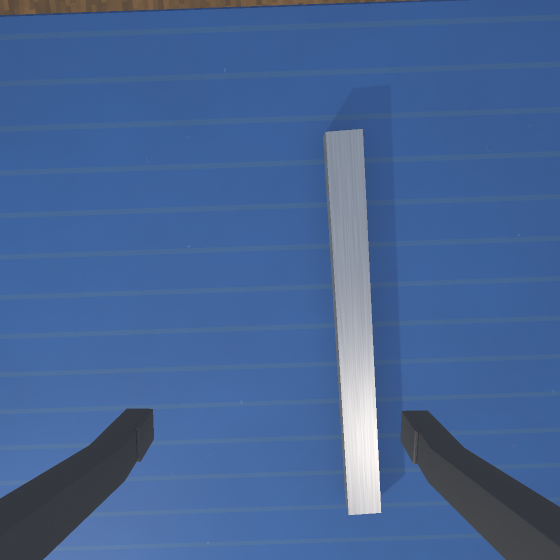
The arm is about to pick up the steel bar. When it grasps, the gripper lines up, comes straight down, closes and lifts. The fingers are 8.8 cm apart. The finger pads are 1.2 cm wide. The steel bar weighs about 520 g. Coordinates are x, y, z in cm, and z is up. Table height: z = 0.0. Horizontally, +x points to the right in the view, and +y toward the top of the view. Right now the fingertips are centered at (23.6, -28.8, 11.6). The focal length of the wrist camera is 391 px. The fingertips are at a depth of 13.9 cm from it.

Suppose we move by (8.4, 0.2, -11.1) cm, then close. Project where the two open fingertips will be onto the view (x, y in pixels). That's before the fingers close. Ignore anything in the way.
(340, 334) and (478, 335)

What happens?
A finger hits the steel bar on the way in.

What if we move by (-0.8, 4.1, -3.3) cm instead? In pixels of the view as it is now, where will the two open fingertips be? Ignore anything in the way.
(156, 293) and (362, 294)

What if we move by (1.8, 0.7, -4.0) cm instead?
(220, 365) and (413, 366)
